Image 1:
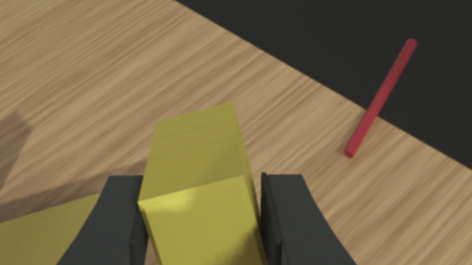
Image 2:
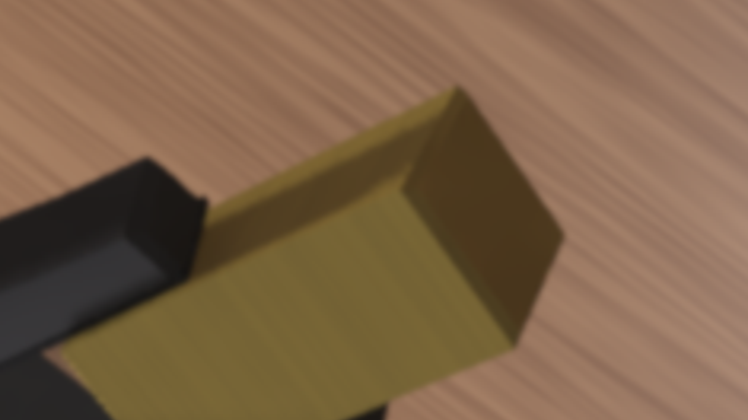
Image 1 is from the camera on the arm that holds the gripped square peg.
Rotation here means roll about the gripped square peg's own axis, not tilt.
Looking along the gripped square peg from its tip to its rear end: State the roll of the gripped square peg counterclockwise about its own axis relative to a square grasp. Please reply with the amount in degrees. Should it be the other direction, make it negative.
-15

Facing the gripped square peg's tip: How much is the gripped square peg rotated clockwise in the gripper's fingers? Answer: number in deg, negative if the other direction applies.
15
